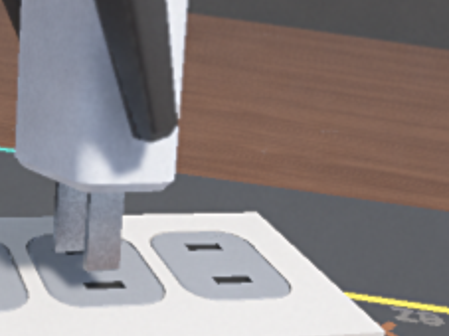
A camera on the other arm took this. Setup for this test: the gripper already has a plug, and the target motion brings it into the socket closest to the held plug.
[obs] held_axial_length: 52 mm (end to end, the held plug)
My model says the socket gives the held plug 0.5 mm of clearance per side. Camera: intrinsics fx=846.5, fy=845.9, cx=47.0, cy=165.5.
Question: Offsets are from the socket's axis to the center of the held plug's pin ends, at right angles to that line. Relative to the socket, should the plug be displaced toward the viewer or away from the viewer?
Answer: Away from the viewer

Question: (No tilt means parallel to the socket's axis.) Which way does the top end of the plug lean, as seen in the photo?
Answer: Left

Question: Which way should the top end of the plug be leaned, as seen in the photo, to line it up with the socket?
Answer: Right

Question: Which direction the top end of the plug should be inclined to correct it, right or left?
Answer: It should be inclined to the right.

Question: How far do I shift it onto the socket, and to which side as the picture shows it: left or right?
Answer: 1.8 mm to the right

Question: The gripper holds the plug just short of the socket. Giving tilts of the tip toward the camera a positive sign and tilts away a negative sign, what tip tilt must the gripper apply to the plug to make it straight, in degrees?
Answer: -13°
